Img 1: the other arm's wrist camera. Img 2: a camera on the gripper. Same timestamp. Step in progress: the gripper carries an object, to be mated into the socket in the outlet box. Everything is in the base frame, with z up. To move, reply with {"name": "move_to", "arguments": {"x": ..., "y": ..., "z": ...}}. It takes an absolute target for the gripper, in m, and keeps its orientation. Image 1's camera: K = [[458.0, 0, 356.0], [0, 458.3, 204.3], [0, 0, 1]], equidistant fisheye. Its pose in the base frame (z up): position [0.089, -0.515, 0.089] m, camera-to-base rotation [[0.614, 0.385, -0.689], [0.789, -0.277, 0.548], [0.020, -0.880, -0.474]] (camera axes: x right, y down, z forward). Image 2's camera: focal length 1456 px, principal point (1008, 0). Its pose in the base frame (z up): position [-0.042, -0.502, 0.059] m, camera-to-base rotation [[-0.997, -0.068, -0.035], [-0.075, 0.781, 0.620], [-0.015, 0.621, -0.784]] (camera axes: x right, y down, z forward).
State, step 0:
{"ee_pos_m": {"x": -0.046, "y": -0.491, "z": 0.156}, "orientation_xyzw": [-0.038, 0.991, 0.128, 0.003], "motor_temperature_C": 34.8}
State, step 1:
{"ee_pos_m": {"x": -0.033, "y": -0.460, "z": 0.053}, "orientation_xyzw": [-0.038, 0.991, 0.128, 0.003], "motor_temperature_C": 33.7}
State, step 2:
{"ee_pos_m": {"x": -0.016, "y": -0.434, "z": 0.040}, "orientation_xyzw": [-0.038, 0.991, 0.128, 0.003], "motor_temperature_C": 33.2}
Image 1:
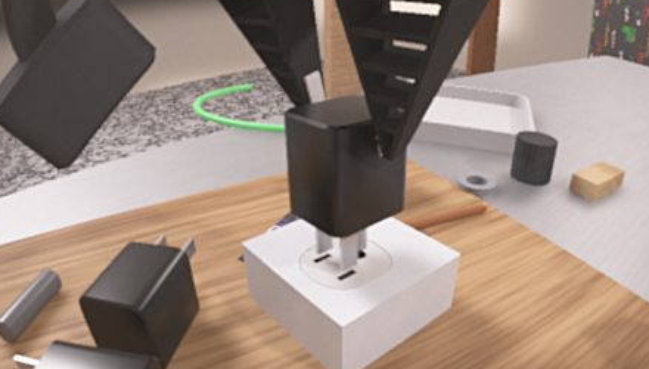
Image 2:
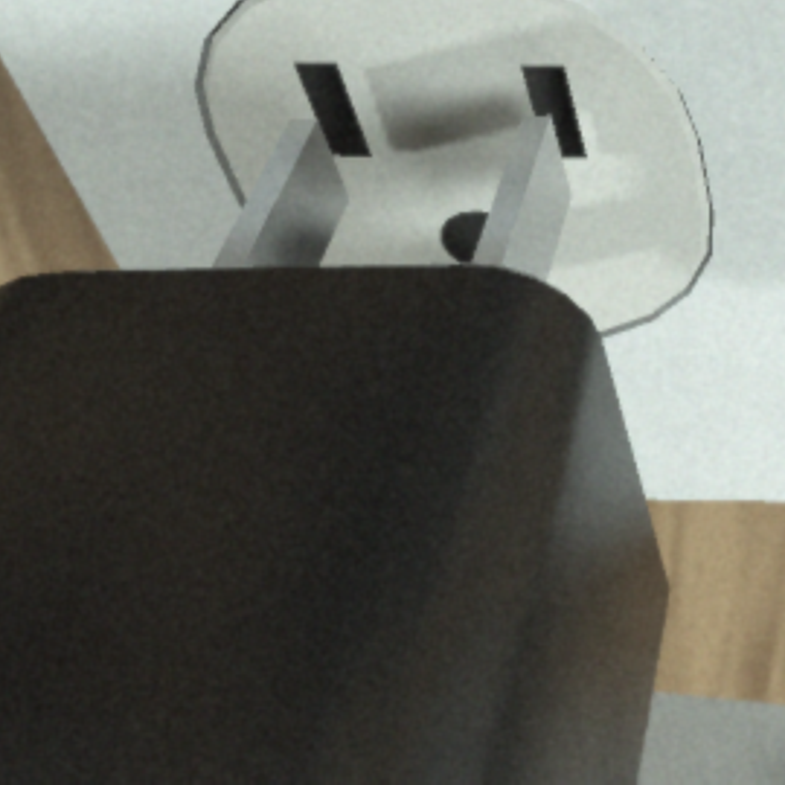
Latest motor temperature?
33.2 C

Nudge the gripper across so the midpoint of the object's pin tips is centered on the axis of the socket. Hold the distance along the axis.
{"name": "move_to", "arguments": {"x": -0.016, "y": -0.435, "z": 0.040}}

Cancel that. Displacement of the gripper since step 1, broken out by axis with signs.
{"x": 0.017, "y": 0.026, "z": -0.013}

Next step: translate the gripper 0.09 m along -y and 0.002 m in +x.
{"name": "move_to", "arguments": {"x": -0.014, "y": -0.524, "z": 0.040}}
